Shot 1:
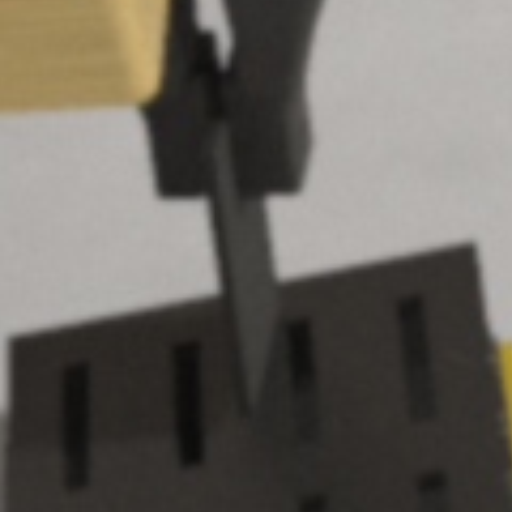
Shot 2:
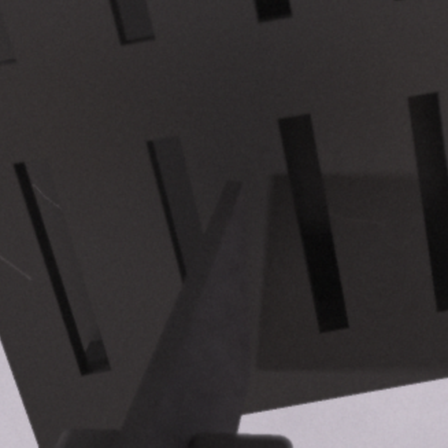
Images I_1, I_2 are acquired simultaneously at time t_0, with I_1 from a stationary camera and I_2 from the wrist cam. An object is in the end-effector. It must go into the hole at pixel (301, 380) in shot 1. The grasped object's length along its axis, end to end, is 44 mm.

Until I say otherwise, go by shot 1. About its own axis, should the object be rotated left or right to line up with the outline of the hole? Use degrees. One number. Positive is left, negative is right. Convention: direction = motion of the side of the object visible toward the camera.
-10

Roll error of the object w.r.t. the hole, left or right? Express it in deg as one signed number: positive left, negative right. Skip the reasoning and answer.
10

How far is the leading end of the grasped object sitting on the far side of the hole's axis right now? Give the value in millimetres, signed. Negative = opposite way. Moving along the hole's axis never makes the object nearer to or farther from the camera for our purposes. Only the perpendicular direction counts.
5.9

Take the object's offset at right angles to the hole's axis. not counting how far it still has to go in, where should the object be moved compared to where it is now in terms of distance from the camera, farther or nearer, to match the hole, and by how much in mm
nearer, 5.9 mm

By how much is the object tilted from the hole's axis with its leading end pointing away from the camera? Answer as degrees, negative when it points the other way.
0
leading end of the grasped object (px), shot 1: [259, 359]
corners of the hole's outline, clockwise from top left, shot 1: [282, 321], [310, 315], [321, 441], [291, 447]
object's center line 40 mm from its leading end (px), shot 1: [226, 124]
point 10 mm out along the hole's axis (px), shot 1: [287, 324]
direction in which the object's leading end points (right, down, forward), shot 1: [0.12, 0.77, 0.63]
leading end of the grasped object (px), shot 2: [239, 283]
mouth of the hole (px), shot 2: [190, 250]
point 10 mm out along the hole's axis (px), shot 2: [178, 293]
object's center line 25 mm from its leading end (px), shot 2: [196, 427]
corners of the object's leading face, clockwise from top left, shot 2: [227, 180], [244, 180], [250, 376], [235, 376]
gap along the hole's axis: 1.6 mm
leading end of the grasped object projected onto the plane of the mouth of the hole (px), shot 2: [240, 276]
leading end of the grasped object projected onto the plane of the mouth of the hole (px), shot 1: [261, 368]

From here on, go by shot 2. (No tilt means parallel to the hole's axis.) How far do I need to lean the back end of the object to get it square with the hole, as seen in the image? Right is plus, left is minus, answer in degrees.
5°

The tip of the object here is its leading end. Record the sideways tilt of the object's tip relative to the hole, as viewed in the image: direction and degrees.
Right, 5°
